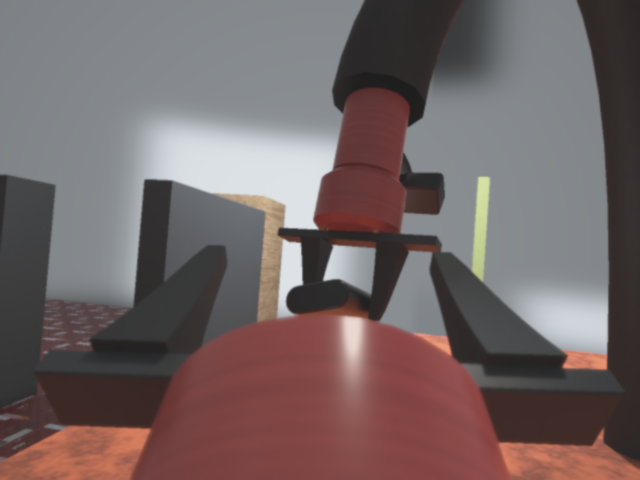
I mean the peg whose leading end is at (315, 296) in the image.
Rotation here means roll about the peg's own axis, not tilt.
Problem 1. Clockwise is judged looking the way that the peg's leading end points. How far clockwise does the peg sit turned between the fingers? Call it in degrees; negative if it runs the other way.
16

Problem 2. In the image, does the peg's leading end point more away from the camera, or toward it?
Toward

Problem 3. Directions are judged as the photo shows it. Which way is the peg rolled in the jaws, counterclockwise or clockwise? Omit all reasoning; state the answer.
Counterclockwise
